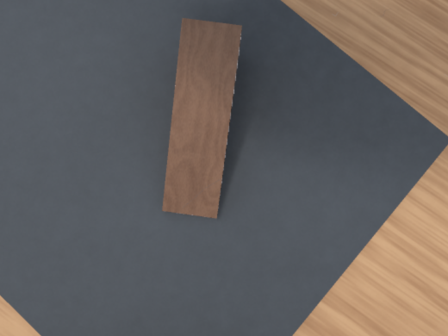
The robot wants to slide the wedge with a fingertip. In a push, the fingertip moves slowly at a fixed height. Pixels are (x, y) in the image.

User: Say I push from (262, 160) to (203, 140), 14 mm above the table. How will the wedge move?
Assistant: It slides, and turns clockwise by about 25° (seen from above).
